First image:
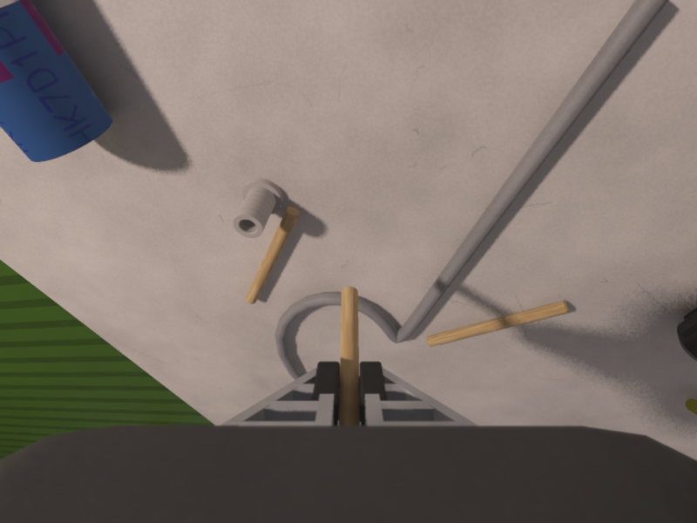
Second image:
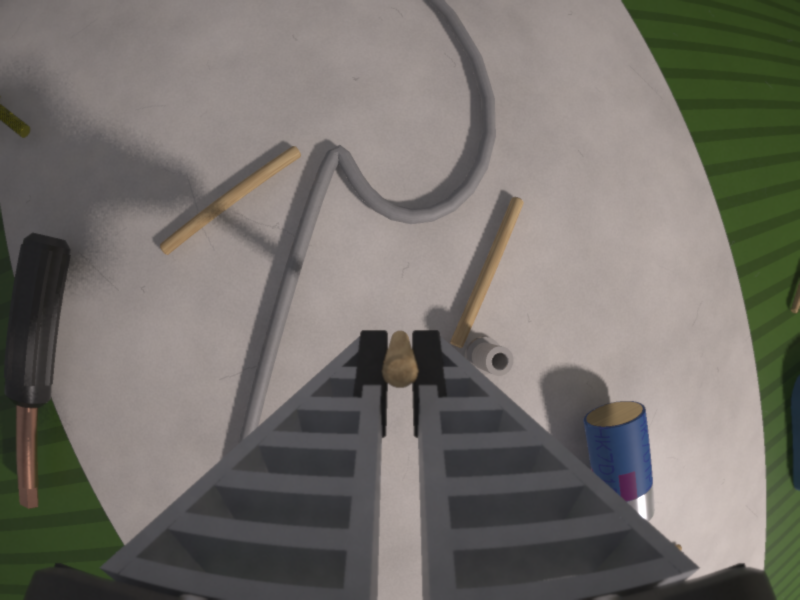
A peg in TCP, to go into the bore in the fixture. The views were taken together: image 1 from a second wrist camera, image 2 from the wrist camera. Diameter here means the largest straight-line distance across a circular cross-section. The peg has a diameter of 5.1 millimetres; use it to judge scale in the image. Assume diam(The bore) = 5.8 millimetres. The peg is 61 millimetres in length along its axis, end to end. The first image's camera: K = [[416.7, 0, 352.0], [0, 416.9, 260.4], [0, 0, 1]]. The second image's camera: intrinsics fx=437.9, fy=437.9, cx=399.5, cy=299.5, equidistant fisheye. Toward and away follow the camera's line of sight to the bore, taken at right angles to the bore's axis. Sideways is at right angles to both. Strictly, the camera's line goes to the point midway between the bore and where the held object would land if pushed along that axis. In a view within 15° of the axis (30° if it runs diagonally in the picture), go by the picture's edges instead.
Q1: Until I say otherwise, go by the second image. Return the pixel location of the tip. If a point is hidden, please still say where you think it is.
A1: (400, 339)

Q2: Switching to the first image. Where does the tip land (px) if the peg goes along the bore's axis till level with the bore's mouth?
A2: (356, 258)

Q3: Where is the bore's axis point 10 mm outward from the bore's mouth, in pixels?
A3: (237, 247)

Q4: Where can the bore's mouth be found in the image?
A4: (247, 226)

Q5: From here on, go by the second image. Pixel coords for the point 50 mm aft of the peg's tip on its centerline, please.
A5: (400, 362)

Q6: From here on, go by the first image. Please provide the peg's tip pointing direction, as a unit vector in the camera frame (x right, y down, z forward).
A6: [0.00, -0.72, 0.70]

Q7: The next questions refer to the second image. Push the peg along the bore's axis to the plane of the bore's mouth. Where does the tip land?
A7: (393, 335)

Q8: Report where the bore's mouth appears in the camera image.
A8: (499, 361)

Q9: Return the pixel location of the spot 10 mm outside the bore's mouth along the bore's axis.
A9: (511, 365)

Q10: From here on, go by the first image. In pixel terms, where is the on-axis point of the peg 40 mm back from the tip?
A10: (349, 415)

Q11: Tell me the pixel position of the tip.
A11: (349, 290)

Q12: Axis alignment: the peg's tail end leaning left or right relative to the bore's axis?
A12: right

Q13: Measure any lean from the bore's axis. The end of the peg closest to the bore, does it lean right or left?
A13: It leans left.

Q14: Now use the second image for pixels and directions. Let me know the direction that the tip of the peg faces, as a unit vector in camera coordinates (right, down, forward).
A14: [0.00, 0.01, 1.00]
